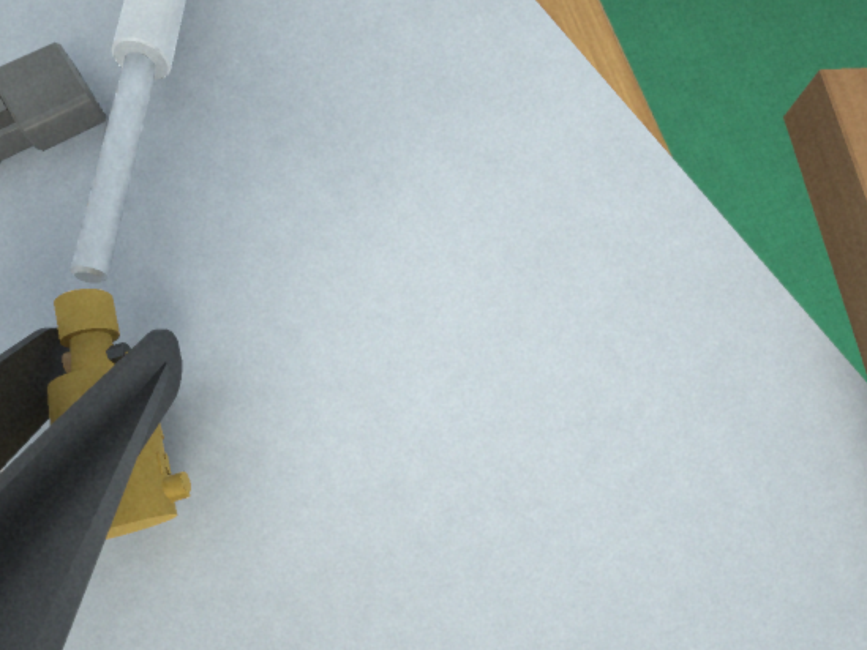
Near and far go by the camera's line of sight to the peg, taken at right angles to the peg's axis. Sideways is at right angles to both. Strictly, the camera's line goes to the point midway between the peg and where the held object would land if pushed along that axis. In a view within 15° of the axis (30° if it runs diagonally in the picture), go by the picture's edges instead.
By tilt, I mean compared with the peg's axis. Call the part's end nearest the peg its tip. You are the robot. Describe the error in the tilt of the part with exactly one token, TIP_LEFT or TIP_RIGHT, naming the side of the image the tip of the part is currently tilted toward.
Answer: TIP_LEFT
